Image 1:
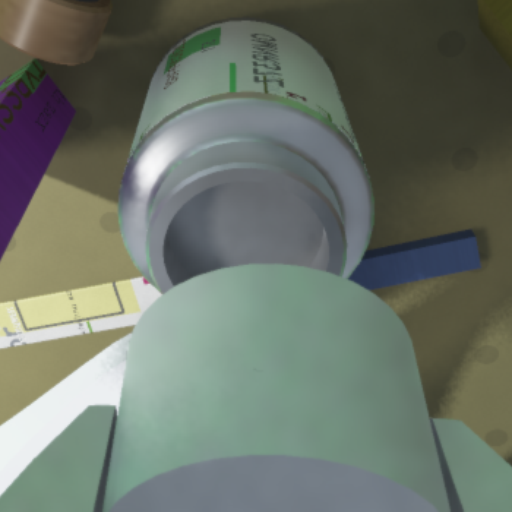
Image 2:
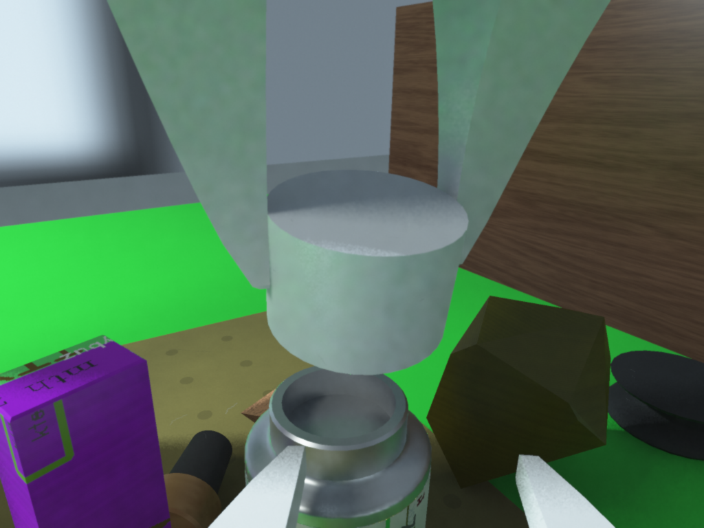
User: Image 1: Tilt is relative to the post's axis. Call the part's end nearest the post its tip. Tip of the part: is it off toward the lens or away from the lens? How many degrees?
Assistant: Toward the lens, 11°
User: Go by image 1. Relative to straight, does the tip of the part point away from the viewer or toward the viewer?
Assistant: toward
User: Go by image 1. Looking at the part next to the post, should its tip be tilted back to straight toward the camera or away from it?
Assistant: Its tip should be tilted back away from the camera.
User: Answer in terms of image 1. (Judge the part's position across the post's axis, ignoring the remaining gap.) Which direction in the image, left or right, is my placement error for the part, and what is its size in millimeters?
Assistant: Right, 3 mm
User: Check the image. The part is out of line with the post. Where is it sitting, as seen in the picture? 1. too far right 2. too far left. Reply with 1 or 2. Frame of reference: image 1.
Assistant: 1
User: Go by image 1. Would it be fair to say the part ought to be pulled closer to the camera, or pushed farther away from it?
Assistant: pulled
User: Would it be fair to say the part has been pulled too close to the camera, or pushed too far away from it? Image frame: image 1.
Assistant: pushed
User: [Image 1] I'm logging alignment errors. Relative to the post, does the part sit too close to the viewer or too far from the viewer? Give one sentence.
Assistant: It sits too far from the viewer.
